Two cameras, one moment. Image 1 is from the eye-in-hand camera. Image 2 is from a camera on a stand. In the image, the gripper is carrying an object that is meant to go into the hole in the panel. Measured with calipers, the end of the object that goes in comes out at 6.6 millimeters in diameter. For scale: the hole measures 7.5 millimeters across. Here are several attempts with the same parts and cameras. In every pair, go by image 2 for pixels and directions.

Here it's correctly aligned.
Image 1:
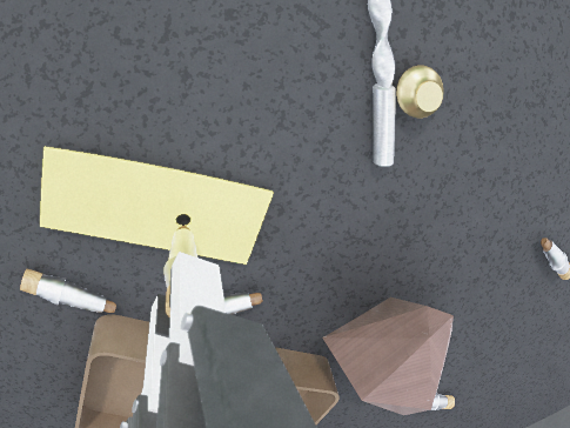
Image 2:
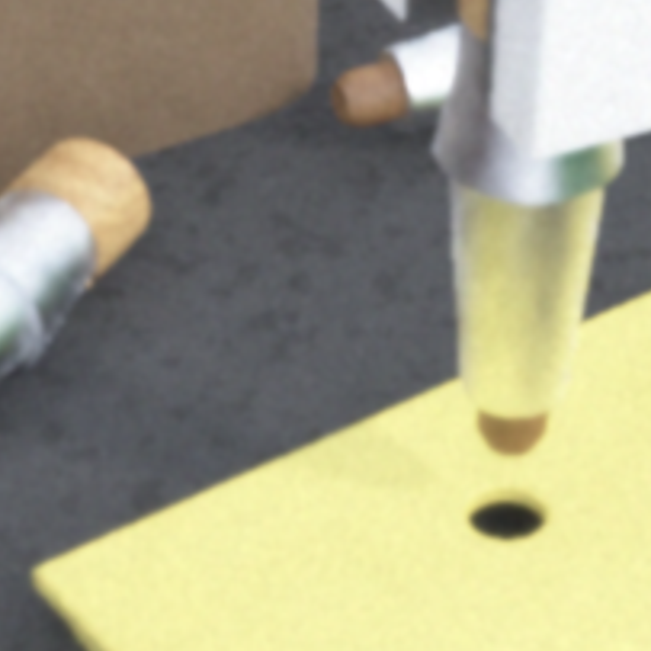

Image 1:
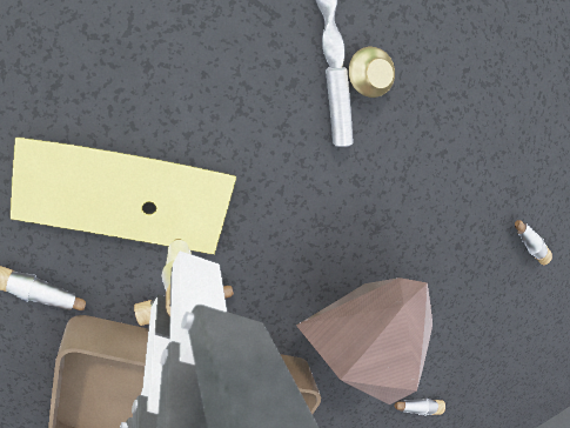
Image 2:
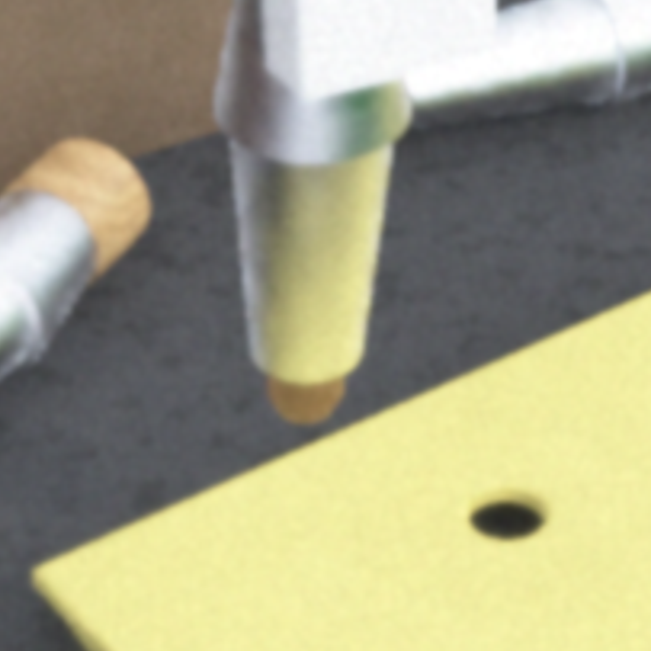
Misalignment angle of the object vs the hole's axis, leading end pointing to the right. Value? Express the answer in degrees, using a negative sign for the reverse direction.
-1
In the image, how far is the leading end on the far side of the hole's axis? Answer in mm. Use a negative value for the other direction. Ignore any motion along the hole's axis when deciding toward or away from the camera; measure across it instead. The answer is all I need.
-2.7
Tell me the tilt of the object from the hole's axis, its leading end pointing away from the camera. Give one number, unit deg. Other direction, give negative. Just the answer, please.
1
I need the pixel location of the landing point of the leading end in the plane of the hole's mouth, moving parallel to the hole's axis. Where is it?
[303, 527]
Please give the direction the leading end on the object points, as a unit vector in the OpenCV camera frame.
[-0.11, 0.84, 0.53]
